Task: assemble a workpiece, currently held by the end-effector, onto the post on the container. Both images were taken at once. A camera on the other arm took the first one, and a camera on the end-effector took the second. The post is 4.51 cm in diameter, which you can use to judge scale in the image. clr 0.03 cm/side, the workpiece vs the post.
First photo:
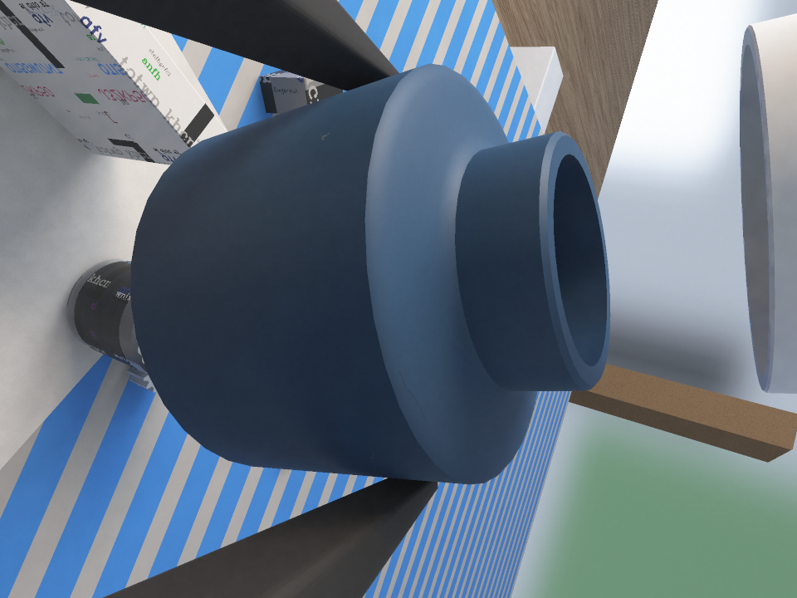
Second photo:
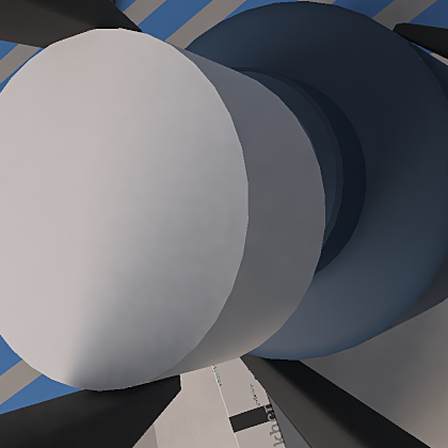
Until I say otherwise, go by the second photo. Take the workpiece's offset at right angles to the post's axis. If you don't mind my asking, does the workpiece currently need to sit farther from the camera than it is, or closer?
farther
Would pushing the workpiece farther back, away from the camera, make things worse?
No
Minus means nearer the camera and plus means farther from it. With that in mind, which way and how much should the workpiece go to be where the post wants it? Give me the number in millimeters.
+4 mm
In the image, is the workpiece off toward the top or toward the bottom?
Bottom
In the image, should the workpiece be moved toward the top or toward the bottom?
Top
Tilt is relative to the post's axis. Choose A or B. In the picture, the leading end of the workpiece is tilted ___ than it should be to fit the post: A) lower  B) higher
A
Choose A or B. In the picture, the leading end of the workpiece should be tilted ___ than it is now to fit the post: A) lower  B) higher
B
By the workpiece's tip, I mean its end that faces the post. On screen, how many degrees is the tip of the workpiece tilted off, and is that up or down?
3°, down
